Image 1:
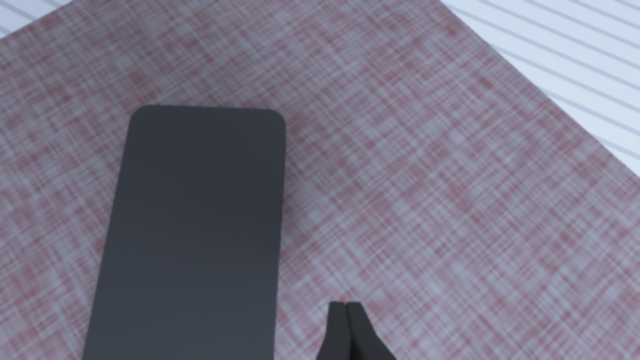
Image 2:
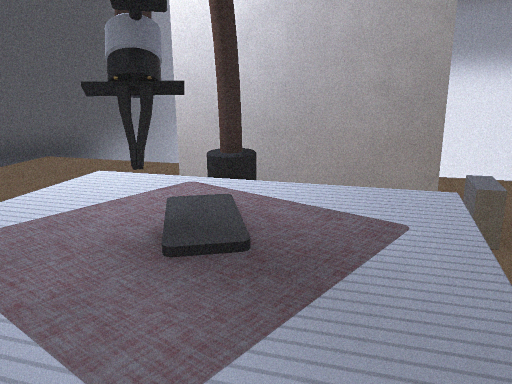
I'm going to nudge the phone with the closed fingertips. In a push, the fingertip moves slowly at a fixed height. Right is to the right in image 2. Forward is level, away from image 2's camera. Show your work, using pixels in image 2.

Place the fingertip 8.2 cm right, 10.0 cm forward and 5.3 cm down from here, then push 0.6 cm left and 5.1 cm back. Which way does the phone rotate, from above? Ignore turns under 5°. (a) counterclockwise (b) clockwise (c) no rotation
Center of mass: (202, 219)
Path: (224, 190) to (215, 202)
The line of the push goes through the center of mass.
That leaves almost no lever to turn it.
Answer: c
